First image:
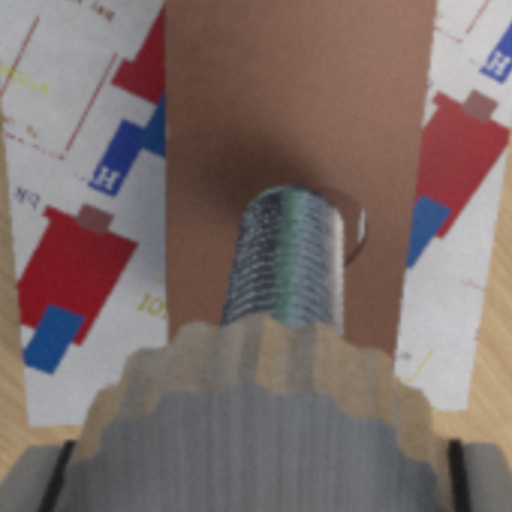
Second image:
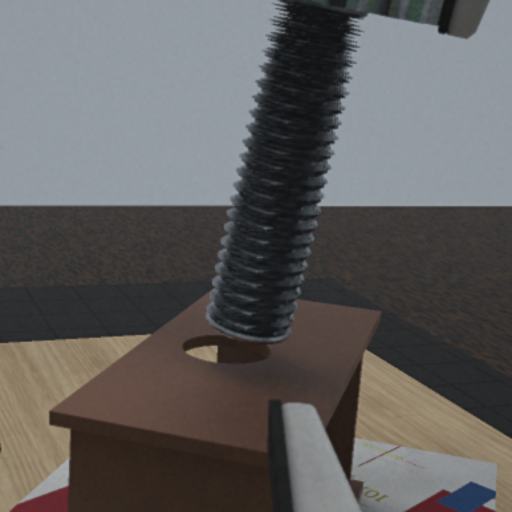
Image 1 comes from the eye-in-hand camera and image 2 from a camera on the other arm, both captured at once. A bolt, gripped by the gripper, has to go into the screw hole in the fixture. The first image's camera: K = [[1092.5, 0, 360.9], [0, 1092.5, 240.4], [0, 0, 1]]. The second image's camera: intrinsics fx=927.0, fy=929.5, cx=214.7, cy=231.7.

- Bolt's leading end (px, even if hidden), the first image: (292, 229)
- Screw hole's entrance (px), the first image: (315, 233)
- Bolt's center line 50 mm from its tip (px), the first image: (275, 376)
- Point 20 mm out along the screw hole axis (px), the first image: (329, 286)
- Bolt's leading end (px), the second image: (247, 326)
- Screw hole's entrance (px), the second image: (226, 348)
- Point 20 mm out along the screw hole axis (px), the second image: (232, 264)
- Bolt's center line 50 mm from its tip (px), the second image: (297, 108)
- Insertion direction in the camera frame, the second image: [-0.06, 0.98, 0.19]
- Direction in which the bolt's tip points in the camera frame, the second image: [-0.20, 0.94, 0.28]
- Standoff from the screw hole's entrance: 7.5 mm
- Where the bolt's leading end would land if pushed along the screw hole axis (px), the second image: (244, 358)
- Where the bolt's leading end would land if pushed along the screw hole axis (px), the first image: (288, 211)

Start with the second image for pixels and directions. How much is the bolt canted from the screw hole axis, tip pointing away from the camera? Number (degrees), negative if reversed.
5

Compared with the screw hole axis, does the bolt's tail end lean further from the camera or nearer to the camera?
Nearer

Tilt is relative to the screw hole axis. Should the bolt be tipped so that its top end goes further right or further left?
left

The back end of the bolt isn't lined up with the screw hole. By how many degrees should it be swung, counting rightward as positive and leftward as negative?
-8°

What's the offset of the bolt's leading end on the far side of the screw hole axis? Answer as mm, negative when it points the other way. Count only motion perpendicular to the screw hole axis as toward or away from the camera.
-6.3

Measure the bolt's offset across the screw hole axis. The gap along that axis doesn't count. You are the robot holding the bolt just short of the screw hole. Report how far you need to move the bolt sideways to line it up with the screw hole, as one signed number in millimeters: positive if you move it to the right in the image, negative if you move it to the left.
-4.3 mm
